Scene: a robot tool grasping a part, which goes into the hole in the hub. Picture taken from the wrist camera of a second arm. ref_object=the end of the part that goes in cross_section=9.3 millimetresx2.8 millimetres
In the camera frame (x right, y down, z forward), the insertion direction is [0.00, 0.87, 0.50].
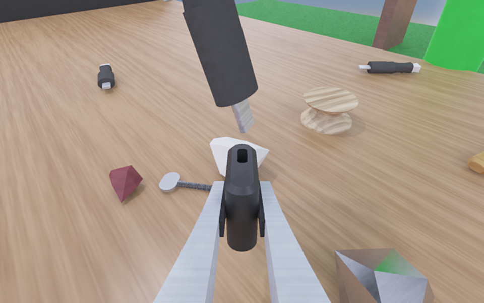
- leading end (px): [247, 127]
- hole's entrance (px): [242, 155]
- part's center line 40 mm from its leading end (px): [212, 15]
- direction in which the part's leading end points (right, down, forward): [0.29, 0.83, 0.47]
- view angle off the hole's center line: 59°
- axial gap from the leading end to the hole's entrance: 10.5 mm
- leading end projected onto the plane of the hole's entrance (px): [247, 151]
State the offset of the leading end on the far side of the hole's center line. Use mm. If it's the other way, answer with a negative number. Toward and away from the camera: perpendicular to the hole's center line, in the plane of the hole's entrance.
3.4
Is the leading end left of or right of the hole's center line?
right
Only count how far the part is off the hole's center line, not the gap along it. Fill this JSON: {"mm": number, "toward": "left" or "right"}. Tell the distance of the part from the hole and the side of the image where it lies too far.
{"mm": 2.0, "toward": "right"}
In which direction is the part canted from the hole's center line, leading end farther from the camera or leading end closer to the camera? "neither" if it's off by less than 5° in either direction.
neither
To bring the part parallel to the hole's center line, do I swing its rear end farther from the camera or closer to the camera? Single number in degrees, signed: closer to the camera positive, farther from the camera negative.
0
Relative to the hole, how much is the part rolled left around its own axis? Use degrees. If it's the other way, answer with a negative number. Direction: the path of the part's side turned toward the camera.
26
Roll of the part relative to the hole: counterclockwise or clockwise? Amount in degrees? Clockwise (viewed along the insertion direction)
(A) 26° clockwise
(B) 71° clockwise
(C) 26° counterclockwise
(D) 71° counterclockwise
A
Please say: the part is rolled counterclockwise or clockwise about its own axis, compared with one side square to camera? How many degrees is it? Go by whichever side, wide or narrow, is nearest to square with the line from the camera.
clockwise, 32°
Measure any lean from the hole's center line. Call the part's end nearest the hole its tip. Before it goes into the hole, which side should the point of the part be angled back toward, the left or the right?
It should be angled back toward the left.
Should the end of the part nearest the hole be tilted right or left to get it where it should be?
left
